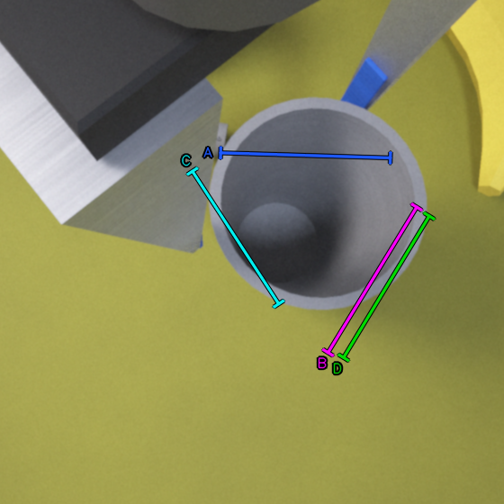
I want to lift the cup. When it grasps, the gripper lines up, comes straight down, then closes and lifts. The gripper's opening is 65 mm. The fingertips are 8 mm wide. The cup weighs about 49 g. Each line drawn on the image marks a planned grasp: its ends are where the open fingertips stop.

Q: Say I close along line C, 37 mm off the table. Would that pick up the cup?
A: No
